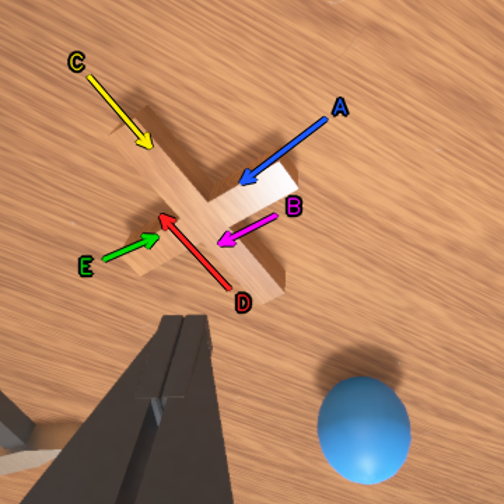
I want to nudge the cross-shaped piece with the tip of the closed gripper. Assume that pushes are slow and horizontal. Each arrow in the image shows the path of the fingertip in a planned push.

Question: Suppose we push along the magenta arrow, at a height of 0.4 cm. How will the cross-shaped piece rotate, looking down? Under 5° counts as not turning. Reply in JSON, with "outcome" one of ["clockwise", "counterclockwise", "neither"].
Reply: {"outcome": "clockwise"}

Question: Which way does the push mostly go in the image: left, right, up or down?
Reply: left

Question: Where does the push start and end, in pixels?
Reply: From (275, 215) to (220, 243)
